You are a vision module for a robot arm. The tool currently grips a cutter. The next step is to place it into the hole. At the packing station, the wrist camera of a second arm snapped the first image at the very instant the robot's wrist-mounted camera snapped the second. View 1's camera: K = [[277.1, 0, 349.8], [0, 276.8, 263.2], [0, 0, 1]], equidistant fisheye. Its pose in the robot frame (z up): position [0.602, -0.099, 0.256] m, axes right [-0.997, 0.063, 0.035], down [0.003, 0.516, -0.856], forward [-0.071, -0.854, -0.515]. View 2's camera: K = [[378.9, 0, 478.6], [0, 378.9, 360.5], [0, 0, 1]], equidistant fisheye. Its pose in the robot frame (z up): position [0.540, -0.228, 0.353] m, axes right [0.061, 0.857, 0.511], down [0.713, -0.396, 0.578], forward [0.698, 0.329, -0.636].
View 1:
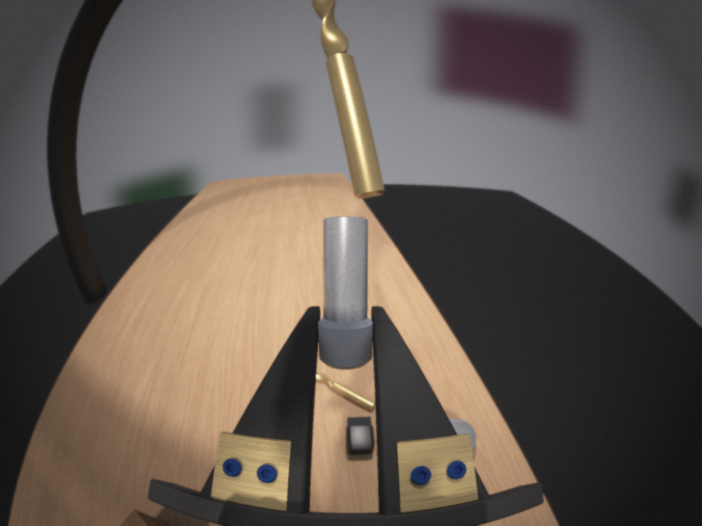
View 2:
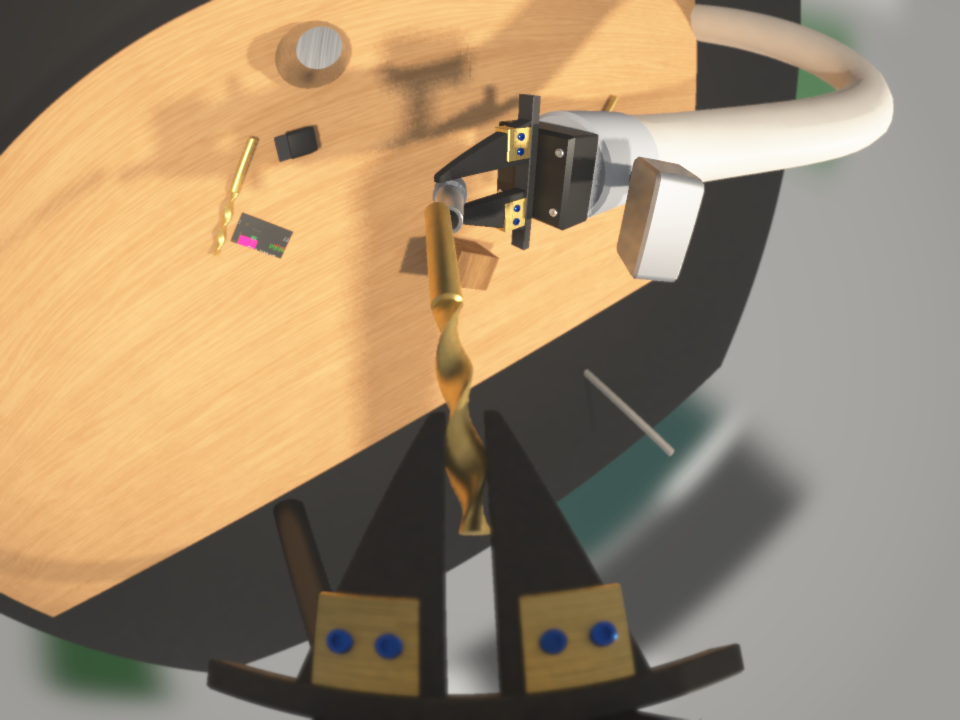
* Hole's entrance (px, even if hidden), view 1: (345, 218)
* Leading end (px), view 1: (370, 196)
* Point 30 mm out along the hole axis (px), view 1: (345, 122)
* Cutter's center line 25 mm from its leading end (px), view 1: (353, 118)
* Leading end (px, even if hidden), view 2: (437, 211)
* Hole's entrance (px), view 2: (446, 221)
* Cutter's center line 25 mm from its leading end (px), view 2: (441, 253)
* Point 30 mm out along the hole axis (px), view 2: (443, 257)
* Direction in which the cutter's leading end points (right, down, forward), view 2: [-0.14, -0.82, 0.56]
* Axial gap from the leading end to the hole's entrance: 7.3 mm
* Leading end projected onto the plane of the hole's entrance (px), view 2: (438, 204)
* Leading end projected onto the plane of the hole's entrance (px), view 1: (370, 220)

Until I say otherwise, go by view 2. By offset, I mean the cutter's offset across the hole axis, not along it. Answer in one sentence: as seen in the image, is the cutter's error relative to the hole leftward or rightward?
Its error is leftward.

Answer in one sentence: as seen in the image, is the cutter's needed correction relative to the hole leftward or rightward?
Its needed correction is rightward.

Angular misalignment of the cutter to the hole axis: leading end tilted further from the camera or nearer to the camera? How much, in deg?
10° nearer

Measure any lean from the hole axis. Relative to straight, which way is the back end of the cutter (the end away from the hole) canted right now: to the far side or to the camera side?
Far side

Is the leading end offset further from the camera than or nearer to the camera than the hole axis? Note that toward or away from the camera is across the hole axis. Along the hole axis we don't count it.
Nearer

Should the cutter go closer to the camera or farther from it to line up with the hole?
Farther

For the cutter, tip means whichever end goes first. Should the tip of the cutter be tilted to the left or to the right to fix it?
The tip should be tilted to the right.

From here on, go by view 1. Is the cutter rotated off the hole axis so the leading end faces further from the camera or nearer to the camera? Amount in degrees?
7° further

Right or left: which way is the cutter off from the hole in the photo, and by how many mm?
Right, 7.2 mm

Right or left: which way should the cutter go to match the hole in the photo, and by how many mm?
Left, 7.2 mm
